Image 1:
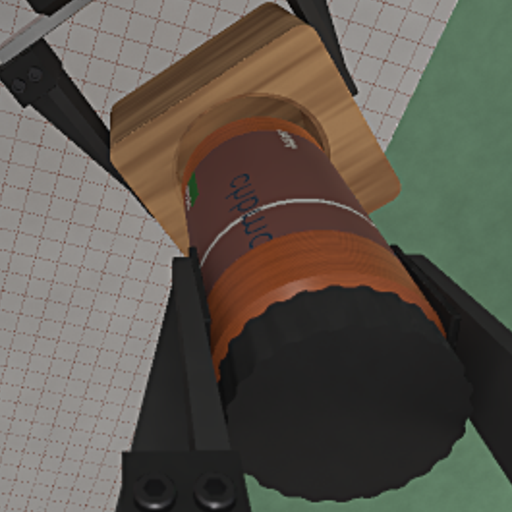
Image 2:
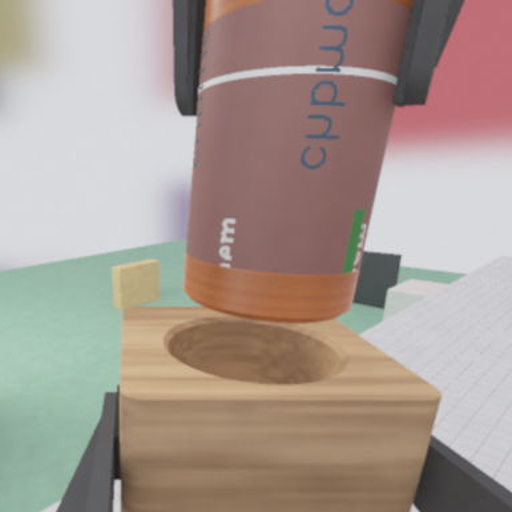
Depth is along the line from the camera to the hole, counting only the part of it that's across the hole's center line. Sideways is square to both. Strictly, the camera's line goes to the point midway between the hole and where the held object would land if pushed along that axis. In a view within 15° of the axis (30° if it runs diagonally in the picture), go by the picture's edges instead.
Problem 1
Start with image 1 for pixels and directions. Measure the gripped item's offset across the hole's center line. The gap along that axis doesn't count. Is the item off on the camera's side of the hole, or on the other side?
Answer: the camera's side
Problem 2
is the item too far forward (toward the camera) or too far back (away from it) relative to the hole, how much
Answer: too far forward, 3.6 mm
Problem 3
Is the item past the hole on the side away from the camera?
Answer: No
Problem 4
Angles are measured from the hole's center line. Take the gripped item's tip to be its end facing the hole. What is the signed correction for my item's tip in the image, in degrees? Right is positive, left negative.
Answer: -2°
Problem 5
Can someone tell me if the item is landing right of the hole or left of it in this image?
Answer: It's landing left of it.
